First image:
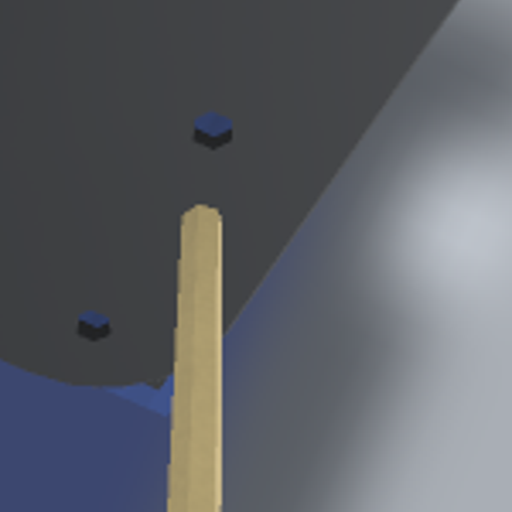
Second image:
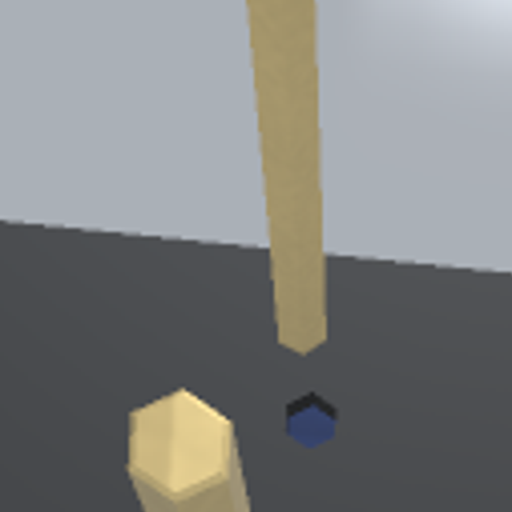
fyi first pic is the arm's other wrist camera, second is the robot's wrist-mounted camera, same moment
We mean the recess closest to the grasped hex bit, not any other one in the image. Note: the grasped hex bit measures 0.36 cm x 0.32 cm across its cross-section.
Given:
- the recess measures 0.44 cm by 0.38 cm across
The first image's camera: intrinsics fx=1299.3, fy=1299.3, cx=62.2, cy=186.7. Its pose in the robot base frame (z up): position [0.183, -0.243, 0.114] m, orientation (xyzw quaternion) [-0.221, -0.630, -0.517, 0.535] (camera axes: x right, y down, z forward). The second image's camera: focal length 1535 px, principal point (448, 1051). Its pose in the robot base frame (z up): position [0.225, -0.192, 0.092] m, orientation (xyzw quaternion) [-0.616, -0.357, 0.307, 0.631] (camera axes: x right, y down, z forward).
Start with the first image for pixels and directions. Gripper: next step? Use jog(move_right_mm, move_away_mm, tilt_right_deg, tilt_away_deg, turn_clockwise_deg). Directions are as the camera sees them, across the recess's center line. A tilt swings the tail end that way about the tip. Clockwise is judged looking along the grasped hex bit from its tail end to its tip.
jog(0.1, 0.2, -2, -1, 9)
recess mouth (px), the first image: (212, 130)
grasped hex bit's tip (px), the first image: (202, 219)
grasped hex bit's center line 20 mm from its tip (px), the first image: (198, 373)
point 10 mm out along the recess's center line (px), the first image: (206, 185)
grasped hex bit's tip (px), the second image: (301, 329)
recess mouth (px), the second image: (310, 420)
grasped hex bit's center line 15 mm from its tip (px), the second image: (293, 199)
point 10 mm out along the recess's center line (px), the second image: (306, 365)
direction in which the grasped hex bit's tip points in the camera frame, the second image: [-0.06, 0.03, 1.00]
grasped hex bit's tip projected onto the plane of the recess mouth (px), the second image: (309, 422)
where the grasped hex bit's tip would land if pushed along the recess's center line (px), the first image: (211, 128)
